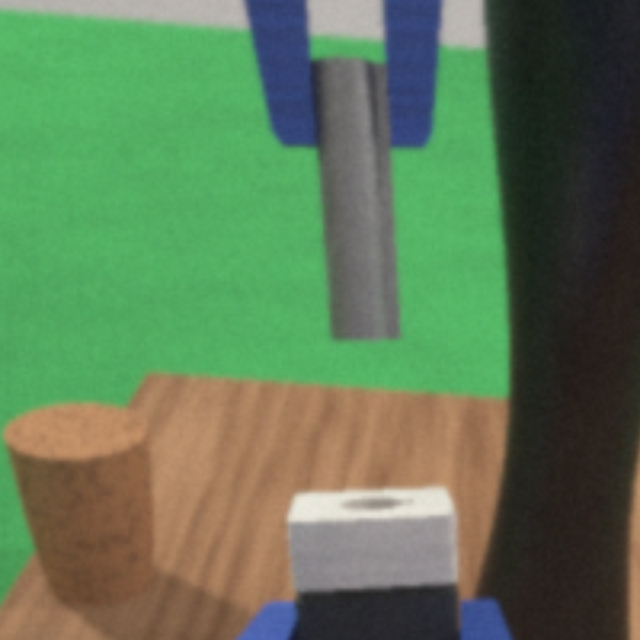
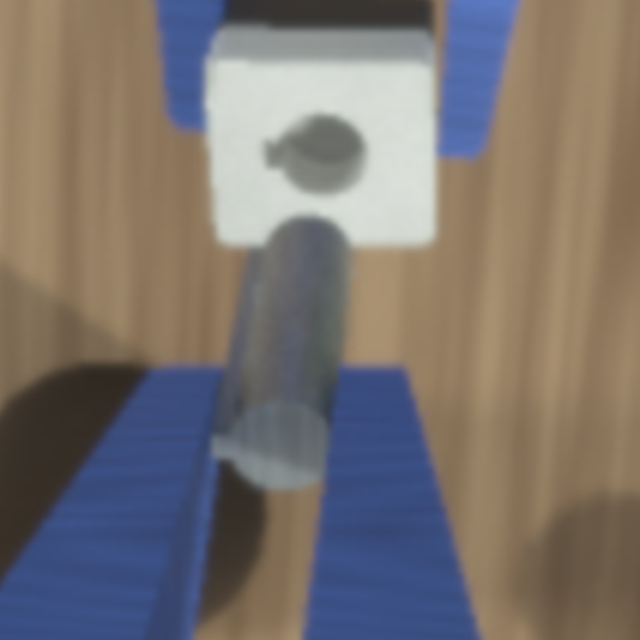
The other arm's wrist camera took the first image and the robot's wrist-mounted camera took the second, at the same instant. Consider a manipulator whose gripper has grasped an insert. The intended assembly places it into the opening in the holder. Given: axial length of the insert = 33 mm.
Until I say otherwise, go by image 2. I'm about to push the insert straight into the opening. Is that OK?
Yes. It's lined up and straight, so push it straight in.
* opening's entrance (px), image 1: (372, 503)
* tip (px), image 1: (361, 339)
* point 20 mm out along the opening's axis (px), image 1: (362, 359)
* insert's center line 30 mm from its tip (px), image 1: (345, 93)
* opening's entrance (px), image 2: (322, 155)
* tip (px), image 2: (309, 254)
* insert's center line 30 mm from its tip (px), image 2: (285, 423)
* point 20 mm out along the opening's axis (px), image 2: (310, 241)
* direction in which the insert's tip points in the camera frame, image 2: [-0.09, -0.51, 0.85]
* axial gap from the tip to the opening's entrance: 22.7 mm
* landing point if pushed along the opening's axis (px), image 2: (322, 155)
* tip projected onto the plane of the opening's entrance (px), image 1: (372, 503)
